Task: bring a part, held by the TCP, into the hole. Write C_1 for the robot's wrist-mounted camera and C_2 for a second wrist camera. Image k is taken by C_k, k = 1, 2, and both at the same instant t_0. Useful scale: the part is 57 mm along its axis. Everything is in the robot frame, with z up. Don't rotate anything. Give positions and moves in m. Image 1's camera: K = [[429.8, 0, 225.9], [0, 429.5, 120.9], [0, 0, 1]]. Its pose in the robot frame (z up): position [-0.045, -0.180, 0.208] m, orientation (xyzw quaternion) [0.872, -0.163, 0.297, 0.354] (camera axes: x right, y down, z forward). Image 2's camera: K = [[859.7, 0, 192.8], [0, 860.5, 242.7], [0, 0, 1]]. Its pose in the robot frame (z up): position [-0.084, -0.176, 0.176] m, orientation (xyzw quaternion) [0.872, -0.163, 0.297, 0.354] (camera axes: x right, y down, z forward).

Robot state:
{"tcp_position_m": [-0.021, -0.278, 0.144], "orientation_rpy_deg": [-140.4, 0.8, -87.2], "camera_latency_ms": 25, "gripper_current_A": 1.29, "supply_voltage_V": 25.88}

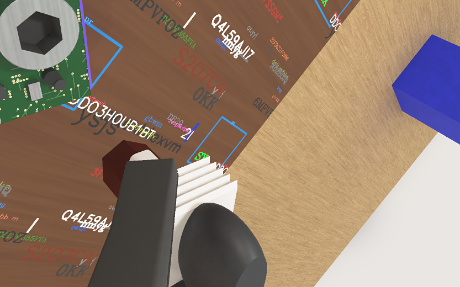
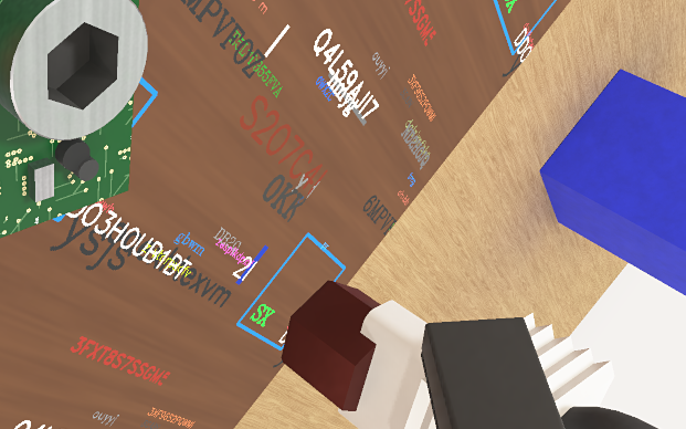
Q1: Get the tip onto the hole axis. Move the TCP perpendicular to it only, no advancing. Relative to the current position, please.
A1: [0.005, 0.011, 0.000]
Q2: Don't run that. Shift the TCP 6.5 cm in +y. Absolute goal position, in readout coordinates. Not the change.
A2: [-0.021, -0.213, 0.144]
